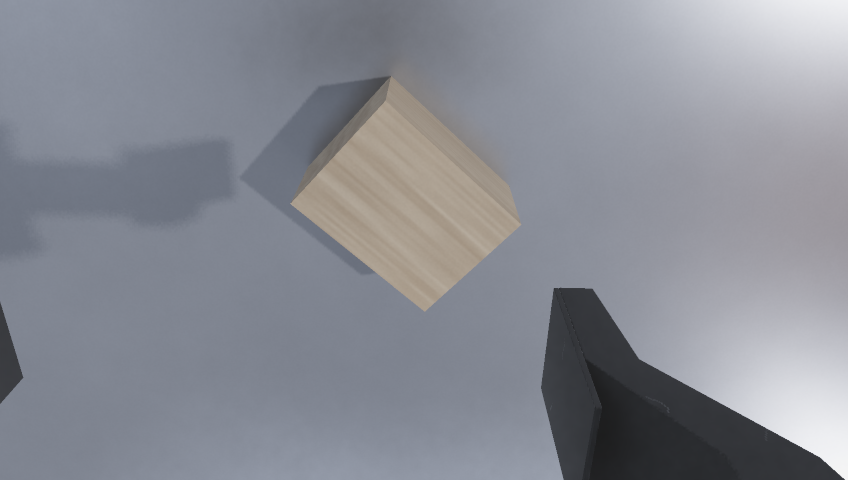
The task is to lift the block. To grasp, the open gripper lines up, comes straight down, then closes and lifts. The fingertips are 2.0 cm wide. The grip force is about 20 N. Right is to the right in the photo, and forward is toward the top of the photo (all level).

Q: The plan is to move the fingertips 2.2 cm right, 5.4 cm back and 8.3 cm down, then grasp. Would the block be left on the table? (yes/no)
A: yes
